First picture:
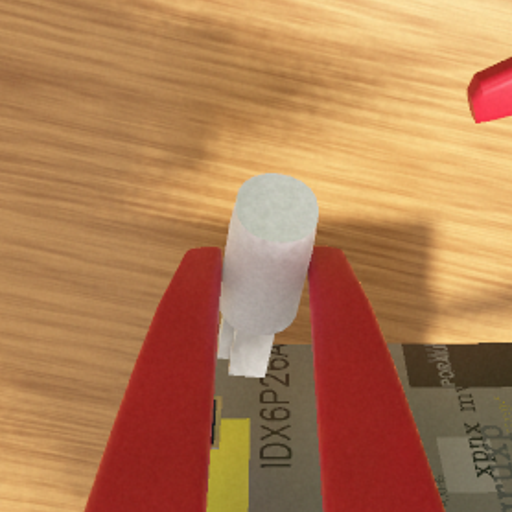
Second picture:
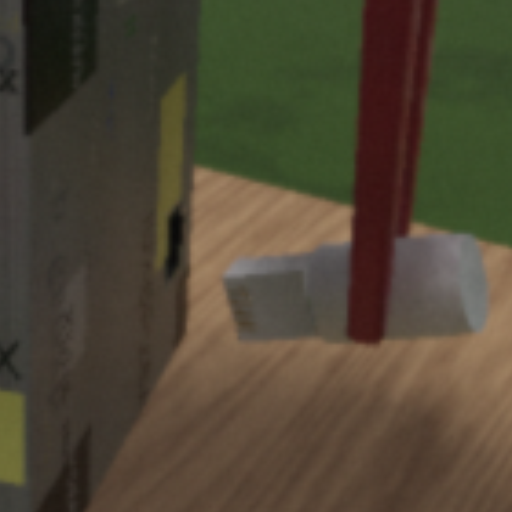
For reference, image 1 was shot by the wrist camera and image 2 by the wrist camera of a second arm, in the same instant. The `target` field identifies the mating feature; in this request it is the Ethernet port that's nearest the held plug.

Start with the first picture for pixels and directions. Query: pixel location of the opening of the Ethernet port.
(195, 421)

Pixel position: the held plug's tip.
(247, 349)

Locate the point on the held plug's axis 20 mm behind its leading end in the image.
(261, 282)

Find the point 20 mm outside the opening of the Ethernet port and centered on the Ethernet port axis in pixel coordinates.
(192, 332)

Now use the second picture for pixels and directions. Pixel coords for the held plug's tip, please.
(237, 300)

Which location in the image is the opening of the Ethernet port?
(173, 242)

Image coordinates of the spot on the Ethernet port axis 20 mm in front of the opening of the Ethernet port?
(290, 260)

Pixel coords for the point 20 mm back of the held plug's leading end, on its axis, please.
(352, 292)

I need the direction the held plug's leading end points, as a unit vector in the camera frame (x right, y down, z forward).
[-0.91, 0.12, 0.40]

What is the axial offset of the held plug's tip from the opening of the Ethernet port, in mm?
14

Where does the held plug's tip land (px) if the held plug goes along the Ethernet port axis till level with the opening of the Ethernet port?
(156, 287)

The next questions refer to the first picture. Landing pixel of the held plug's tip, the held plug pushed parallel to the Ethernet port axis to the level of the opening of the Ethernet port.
(247, 408)

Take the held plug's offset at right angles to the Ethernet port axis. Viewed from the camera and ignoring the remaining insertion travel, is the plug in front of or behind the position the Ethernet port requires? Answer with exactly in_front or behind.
behind

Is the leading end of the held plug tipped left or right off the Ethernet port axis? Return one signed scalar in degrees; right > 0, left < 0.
-7

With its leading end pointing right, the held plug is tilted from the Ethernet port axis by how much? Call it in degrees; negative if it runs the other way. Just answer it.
-7

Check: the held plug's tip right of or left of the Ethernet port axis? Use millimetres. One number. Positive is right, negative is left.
10

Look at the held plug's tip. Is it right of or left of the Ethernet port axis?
Right

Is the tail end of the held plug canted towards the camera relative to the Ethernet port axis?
Yes

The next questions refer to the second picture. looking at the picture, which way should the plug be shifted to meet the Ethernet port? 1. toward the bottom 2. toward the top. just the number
2

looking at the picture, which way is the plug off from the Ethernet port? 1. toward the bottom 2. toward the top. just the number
1

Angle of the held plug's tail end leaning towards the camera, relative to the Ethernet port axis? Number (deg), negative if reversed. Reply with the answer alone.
16
